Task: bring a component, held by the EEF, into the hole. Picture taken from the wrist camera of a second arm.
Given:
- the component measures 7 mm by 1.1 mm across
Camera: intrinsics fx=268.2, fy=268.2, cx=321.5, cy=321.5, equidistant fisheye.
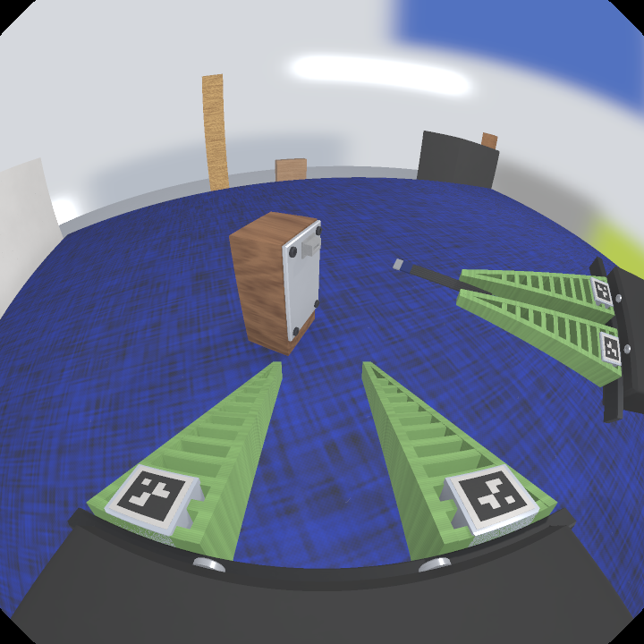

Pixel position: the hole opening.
[316, 247]
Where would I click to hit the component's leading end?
[394, 263]
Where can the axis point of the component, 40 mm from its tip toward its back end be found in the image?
[461, 286]
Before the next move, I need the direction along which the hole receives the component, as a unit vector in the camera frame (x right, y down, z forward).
[-0.91, -0.29, 0.28]
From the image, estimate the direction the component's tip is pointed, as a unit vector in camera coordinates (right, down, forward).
[-0.86, -0.35, 0.36]
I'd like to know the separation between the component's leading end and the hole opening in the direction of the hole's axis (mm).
48.8 mm
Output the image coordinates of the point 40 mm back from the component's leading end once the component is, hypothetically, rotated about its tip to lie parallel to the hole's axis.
[461, 283]
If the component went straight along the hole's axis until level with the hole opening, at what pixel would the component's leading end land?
[316, 244]
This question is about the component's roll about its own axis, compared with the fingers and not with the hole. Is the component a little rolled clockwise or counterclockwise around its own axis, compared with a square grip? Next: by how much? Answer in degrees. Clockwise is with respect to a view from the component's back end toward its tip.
Can't tell exactly from this view: probably between 27 deg clockwise and 12 deg counterclockwise. I'd look again from closer, or from another side.
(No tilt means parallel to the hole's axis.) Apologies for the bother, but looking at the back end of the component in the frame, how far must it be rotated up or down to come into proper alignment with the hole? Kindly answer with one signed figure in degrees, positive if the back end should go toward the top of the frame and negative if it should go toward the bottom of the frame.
+3°
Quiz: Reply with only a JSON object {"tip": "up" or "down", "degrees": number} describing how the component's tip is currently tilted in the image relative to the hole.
{"tip": "up", "degrees": 3}
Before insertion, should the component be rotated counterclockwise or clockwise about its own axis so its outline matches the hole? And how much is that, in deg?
Can't tell exactly from this view: probably between 39 deg clockwise and 0 deg. A closer look or another angle would help.
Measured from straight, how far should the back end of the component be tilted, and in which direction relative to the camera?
6°, away from the camera
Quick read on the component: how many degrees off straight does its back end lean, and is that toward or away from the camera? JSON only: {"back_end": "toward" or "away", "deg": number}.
{"back_end": "toward", "deg": 6}
